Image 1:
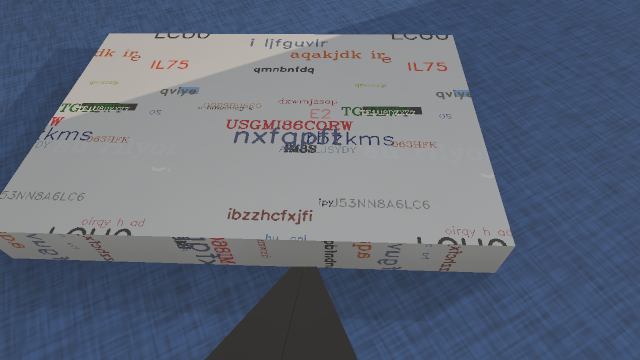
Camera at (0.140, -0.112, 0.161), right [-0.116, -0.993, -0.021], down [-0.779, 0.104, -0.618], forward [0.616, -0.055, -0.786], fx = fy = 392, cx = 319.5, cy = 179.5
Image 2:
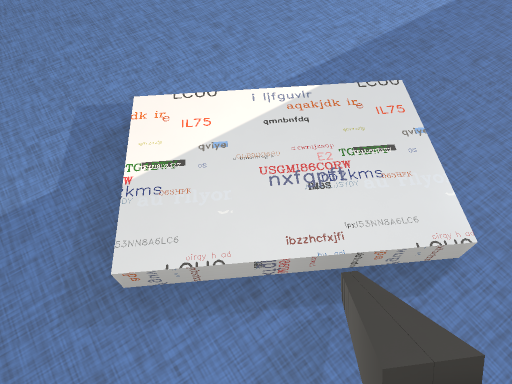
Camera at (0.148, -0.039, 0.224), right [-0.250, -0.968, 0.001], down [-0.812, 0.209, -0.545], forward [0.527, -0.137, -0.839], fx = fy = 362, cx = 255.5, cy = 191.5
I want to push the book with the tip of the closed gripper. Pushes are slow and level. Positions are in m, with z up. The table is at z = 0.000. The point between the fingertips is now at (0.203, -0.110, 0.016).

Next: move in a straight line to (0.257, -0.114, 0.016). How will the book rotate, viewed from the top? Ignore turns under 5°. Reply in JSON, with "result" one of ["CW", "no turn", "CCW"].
{"result": "CCW"}

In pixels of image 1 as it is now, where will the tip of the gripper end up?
(302, 177)

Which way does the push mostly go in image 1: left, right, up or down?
up

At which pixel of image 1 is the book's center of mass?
(265, 130)

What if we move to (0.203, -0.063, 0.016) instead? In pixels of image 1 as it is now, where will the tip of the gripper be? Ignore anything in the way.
(183, 299)
